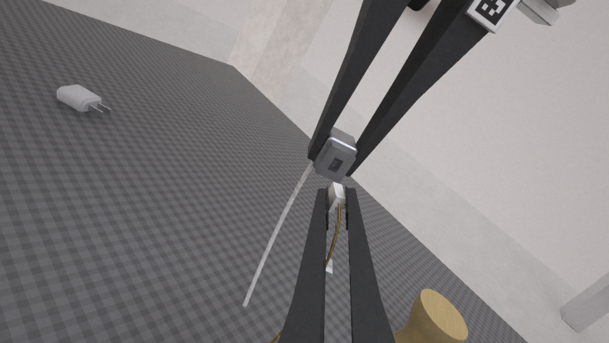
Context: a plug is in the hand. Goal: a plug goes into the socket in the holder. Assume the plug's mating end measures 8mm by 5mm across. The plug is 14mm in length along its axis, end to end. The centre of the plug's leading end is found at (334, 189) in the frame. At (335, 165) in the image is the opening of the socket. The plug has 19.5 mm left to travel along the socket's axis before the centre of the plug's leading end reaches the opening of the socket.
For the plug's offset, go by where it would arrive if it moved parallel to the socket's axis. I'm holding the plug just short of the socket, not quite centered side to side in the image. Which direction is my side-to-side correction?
Rightward.

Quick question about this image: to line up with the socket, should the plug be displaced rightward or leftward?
It should be displaced rightward.

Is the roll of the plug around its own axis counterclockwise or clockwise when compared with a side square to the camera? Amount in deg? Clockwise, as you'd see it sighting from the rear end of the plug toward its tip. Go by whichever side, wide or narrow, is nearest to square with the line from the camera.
35° clockwise

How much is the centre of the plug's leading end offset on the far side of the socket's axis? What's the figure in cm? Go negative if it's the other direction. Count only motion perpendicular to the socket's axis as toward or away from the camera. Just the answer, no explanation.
0.25

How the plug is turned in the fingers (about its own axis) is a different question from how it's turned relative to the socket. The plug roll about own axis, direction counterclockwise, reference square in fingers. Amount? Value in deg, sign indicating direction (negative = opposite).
-27

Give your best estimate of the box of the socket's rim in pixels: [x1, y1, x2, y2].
[327, 157, 343, 173]

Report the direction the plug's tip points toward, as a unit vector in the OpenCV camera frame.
[-0.12, -0.57, 0.81]

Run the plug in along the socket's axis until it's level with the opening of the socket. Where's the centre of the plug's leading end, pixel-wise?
(332, 169)

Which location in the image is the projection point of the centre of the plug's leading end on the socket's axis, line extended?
(337, 184)

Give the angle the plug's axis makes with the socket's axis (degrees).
5
